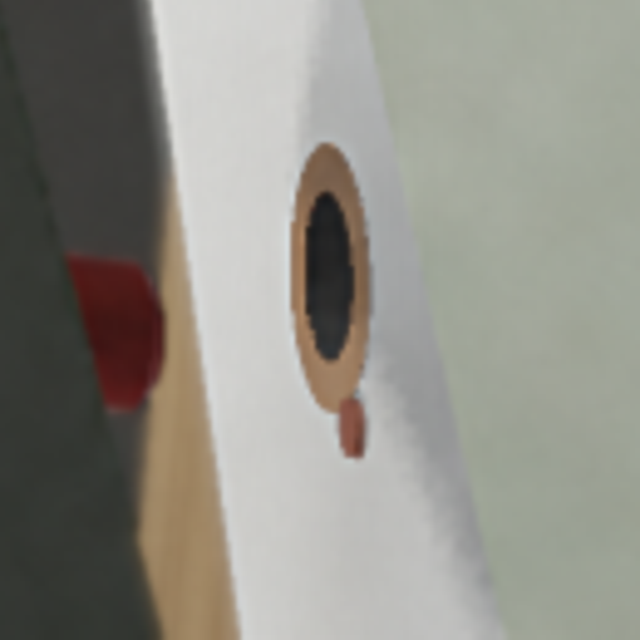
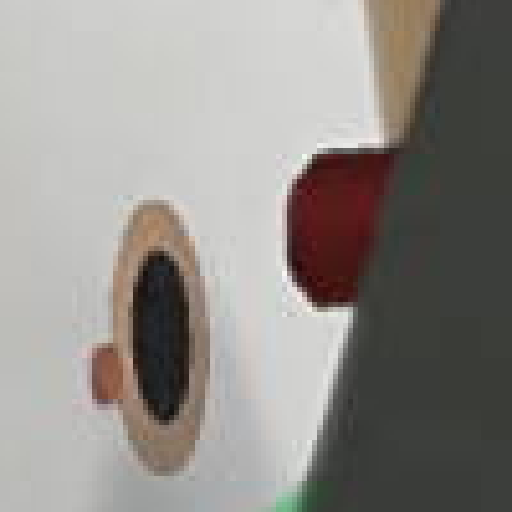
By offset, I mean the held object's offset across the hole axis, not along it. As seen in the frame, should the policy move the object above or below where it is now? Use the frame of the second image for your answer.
Below
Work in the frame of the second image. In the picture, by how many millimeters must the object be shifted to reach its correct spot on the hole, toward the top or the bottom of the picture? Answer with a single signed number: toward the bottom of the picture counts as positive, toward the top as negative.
+2.7 mm
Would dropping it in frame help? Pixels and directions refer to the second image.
Yes
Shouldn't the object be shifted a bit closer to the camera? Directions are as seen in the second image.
No
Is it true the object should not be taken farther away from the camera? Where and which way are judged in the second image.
No
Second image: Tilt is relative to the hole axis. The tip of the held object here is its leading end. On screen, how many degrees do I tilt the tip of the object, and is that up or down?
5°, down
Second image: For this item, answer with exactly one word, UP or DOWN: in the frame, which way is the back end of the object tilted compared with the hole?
DOWN
